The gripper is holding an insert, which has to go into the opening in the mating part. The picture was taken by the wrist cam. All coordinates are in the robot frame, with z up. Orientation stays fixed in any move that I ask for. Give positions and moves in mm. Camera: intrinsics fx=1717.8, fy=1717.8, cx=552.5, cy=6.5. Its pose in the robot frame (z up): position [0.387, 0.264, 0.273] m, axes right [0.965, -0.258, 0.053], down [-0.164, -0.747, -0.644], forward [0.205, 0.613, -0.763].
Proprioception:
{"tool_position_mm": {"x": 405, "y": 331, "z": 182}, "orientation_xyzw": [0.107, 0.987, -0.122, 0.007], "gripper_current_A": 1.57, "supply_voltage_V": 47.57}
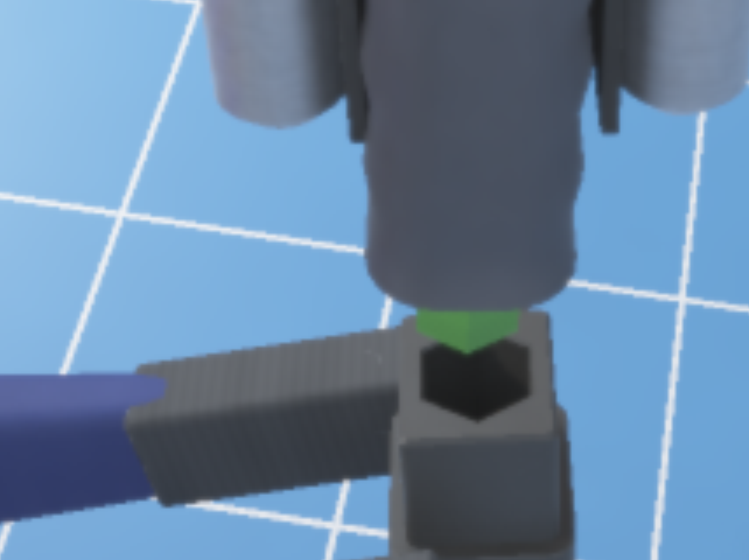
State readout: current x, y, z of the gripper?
{"x": 405, "y": 331, "z": 182}
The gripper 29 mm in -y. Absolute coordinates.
{"x": 405, "y": 302, "z": 182}
